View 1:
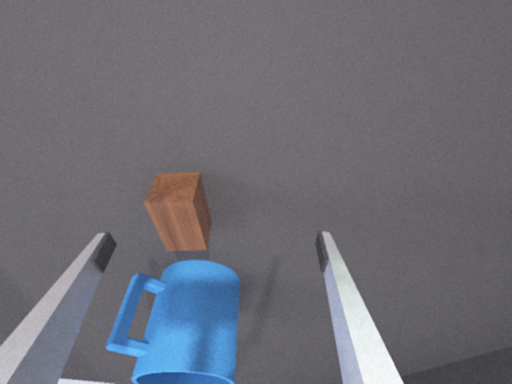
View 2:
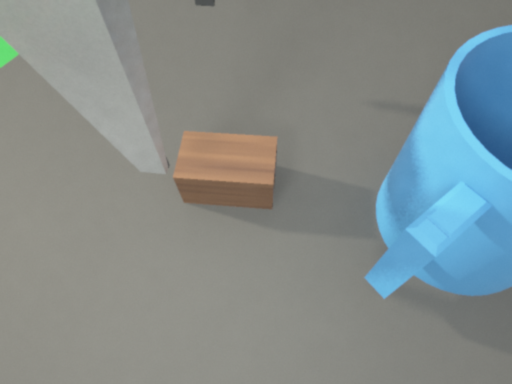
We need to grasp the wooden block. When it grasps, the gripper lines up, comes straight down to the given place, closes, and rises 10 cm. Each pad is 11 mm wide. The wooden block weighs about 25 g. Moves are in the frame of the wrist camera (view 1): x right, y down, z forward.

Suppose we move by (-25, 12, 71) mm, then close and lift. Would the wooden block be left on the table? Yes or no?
Yes

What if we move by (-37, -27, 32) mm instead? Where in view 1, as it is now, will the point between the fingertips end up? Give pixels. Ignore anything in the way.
(166, 187)

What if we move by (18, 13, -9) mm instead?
(247, 266)

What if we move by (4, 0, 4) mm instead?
(223, 236)

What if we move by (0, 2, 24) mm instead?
(221, 233)
